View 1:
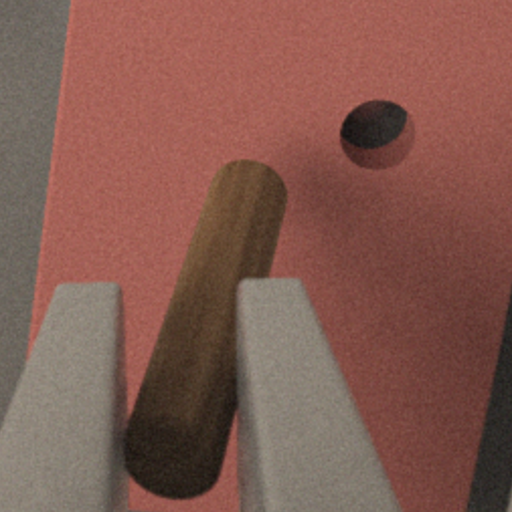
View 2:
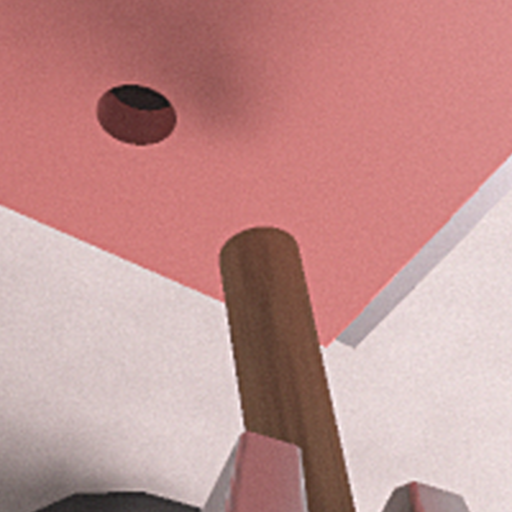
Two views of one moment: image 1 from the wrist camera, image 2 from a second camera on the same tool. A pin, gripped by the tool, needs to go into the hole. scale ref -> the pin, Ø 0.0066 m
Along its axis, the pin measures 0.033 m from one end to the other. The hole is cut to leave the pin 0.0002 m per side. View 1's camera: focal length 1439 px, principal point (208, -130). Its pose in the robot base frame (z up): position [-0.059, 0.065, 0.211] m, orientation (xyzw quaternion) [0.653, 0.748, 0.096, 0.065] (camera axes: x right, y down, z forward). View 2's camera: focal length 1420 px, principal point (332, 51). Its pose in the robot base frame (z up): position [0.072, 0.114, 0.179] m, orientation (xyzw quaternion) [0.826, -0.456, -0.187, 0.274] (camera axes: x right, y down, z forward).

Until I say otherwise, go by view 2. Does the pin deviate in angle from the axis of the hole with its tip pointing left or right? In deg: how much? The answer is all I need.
left, 13°
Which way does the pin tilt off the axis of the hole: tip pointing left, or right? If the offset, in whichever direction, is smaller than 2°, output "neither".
left
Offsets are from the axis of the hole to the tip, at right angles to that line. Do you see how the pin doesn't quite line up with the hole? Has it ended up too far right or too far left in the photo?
It's ended up too far right.
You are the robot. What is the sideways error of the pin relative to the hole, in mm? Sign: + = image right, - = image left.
+12.1 mm
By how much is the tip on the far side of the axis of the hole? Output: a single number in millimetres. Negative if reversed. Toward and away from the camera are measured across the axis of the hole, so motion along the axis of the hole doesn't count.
2.3
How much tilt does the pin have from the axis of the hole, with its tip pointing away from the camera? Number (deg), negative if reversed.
3
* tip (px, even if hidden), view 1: (249, 190)
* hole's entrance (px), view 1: (377, 135)
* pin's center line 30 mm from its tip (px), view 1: (177, 434)
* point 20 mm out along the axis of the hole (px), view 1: (413, 238)
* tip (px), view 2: (258, 251)
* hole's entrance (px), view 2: (136, 115)
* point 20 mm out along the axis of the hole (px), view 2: (91, 291)
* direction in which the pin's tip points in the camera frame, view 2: [-0.17, -0.61, 0.78]
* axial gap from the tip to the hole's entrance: 10.8 mm
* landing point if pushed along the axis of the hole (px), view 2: (270, 160)
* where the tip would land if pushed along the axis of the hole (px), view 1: (243, 138)
